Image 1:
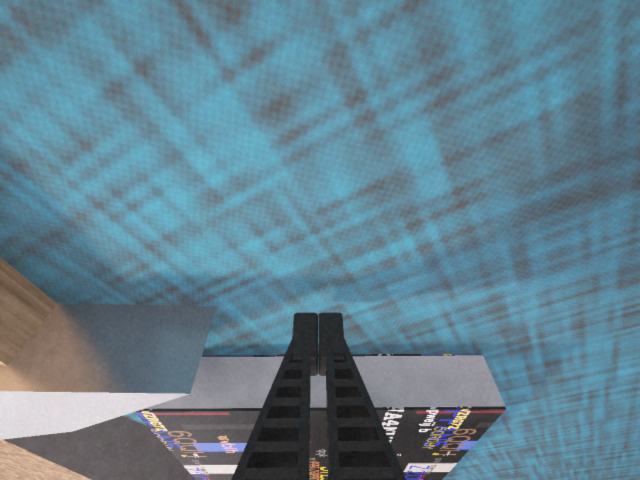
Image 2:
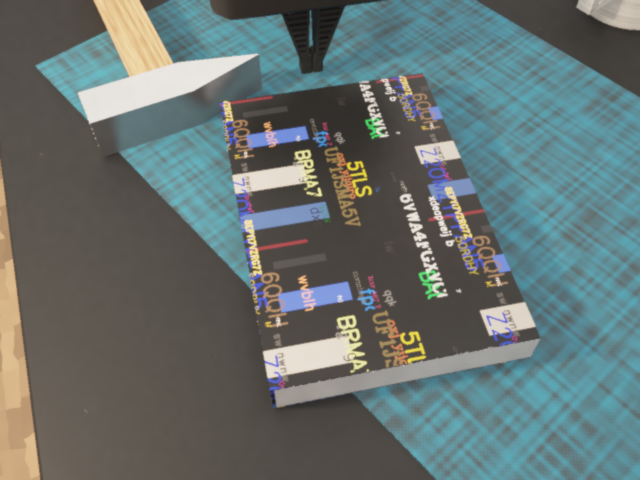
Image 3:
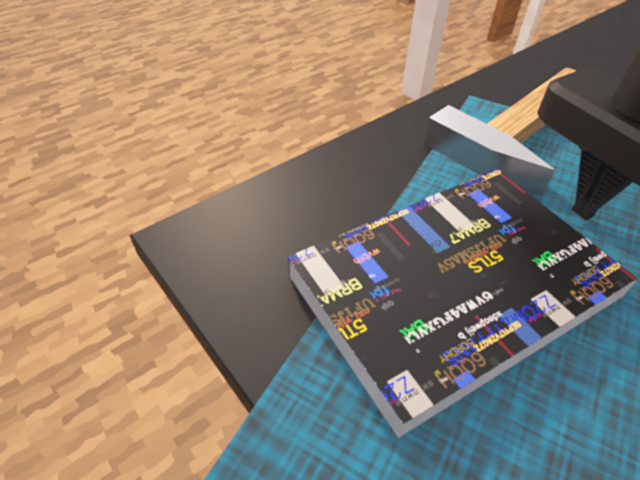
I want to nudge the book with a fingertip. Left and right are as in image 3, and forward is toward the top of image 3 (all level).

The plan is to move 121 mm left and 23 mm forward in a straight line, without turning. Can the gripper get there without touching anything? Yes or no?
No
